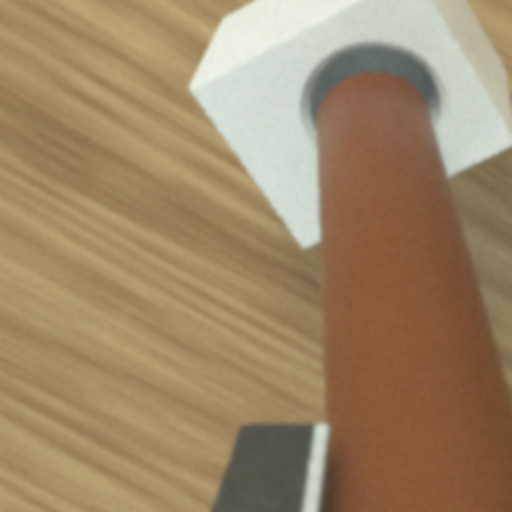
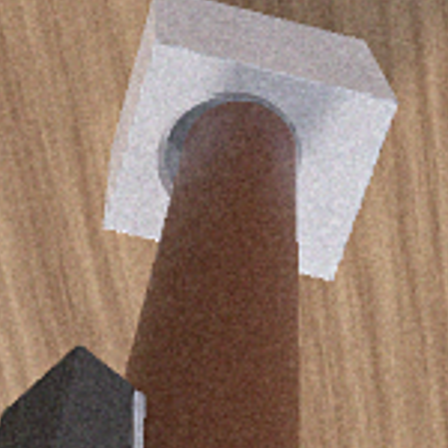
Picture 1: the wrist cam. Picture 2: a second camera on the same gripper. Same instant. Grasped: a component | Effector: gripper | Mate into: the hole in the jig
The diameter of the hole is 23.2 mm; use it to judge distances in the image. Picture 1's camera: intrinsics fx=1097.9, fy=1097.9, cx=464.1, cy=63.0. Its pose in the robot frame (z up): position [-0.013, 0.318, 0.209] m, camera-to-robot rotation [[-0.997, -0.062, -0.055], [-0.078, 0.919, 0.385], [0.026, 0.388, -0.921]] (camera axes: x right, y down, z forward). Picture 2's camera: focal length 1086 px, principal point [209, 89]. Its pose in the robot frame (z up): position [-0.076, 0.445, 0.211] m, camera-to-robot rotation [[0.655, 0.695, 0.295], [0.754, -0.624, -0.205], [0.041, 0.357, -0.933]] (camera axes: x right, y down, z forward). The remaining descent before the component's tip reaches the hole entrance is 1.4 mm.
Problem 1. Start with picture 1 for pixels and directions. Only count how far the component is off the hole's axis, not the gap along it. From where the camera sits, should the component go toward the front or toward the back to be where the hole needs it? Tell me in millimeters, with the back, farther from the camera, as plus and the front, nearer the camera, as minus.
-2.3 mm
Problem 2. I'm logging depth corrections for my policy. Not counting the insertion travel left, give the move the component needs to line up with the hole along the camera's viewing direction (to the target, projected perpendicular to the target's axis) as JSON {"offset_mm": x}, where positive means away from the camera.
{"offset_mm": -2.3}
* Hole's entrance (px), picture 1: [374, 110]
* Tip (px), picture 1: [373, 125]
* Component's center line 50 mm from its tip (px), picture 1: [397, 275]
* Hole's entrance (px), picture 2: [229, 159]
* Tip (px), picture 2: [239, 154]
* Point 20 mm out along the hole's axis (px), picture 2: [236, 210]
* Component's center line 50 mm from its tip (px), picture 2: [223, 292]
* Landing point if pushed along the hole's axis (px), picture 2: [239, 151]
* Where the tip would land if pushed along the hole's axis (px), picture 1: [374, 122]
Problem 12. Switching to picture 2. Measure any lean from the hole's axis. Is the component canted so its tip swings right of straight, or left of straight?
Right
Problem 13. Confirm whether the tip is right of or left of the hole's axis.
Right
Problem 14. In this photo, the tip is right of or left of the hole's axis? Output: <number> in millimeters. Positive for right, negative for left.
1.9
